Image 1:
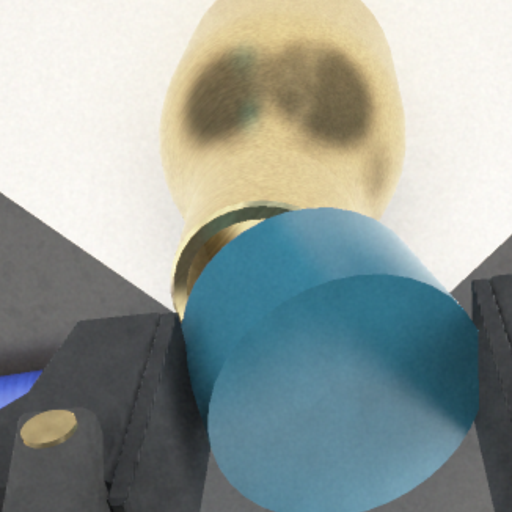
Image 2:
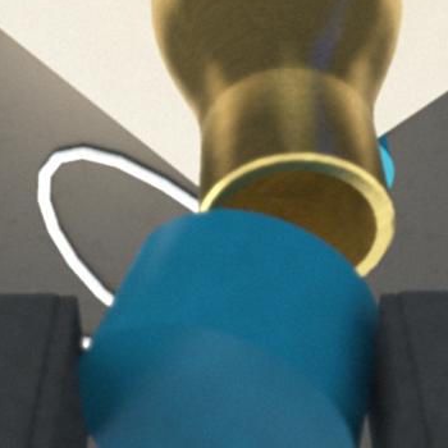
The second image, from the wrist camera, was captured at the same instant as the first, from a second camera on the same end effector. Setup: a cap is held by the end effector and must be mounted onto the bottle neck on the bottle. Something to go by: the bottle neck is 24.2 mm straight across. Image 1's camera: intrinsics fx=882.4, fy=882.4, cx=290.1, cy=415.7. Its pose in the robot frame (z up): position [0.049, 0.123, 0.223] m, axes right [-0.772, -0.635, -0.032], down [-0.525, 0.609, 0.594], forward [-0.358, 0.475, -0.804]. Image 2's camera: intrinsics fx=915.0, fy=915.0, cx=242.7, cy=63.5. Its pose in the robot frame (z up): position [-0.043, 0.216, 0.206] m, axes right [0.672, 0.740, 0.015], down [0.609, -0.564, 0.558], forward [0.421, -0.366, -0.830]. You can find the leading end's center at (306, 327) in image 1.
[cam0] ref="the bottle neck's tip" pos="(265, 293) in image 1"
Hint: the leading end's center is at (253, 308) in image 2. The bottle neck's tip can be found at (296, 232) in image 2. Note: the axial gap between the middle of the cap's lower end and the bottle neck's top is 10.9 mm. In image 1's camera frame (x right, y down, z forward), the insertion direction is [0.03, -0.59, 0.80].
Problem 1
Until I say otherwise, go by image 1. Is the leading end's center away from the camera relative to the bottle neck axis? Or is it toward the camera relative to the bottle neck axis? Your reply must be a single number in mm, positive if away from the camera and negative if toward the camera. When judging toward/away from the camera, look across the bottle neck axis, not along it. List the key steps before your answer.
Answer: Image 1: leading end at (306, 327), bottle neck at (265, 293)
Image 2: leading end at (253, 308), bottle neck at (296, 232)
Let g be the gap along the axis, d the offset away from image 1's camera, and s the offset to the right in image 1
s ≈ 5.1 mm
In image 1 it looks 3.3 mm out along the axis: 0.48 g + 0.88 d - 0.04 s = 3.3
In image 2 it looks 7.9 mm out along the axis: 0.7 g - 0.68 d - 0.22 s = 7.9
Solving: g = 11.0 mm, d = -2.0 mm
=> -2.0

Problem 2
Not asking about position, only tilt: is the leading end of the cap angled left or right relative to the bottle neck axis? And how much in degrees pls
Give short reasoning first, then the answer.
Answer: Leading end at (306, 327)
10 mm back along its center line: (332, 373)
If it were straight, that would be at (304, 376)
The difference has a component of 27.4 px right
At about 9.52 px/mm, that's 27.4 / 9.52 = 2.9 mm
Its tail end leans asin(2.9 / 10) = 17° that way, so its leading end points left
=> left, 17 degrees

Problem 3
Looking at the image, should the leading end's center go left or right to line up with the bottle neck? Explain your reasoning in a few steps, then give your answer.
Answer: Leading end at (306, 327), bottle neck at (265, 293)
Gap along the axis ≈ 10.9 mm
Pushed straight on, it lands at (307, 282)
Its miss has a component of 41.2 px right
Scale that way ≈ 8.03 px/mm
Offset = 41.2 / 8.03 = 5.1 mm
=> left

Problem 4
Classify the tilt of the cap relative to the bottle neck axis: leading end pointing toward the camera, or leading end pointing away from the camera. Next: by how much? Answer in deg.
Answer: away, 2 degrees

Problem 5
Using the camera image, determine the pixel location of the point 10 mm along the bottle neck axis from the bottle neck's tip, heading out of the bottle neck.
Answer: (261, 334)

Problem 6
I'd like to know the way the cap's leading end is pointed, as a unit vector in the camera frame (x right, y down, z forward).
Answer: [-0.26, -0.56, 0.79]

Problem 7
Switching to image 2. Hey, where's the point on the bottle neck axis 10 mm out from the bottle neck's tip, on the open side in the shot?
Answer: (301, 295)

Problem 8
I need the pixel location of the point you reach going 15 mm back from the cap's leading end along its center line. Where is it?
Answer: (213, 418)

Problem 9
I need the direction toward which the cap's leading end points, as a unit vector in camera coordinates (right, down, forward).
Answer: [0.27, -0.51, 0.81]

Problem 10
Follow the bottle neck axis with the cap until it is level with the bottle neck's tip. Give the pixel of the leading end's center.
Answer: (251, 238)
